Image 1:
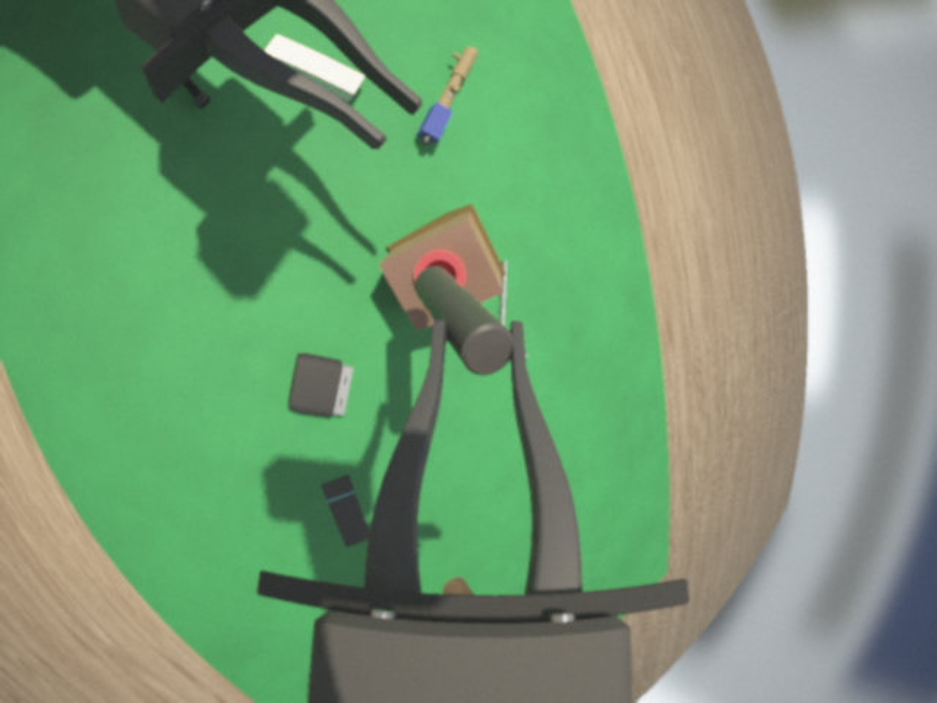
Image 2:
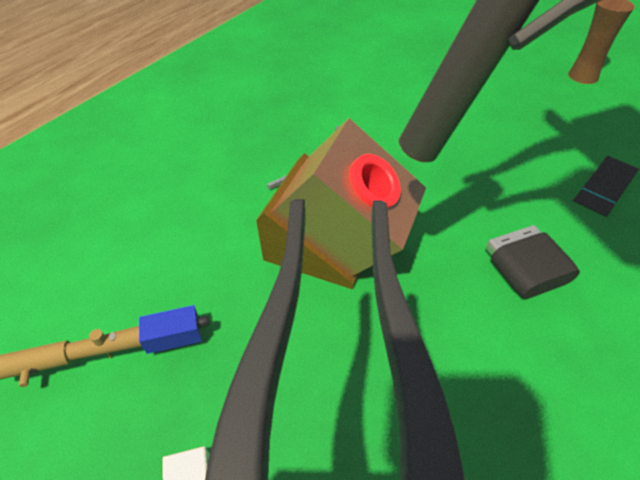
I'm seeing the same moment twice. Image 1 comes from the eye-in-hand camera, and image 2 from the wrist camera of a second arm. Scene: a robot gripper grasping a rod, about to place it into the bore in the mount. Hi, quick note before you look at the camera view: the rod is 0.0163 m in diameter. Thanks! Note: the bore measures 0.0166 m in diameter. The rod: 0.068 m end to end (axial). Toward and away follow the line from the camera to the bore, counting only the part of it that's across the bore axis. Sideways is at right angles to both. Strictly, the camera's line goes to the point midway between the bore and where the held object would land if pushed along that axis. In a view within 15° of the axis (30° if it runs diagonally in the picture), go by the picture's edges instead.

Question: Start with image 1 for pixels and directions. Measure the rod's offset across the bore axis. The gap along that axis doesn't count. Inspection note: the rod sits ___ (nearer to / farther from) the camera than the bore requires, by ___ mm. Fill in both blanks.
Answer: Nearer to, 4.4 mm

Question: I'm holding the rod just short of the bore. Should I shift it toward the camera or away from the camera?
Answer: I should shift it away from the camera.

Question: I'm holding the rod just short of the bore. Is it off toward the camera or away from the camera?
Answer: It's off toward the camera.

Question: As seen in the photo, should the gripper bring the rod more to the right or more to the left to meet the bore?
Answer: It should bring it more to the right.

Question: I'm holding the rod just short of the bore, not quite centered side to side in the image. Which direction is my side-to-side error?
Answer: Leftward.

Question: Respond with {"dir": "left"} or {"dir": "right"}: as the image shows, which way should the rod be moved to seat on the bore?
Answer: {"dir": "right"}

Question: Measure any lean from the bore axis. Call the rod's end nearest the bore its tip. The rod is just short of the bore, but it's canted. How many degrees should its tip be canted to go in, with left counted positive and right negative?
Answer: -19°

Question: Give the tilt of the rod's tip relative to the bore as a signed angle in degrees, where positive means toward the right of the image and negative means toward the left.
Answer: -19°

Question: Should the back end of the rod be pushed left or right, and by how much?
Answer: Left, 19°
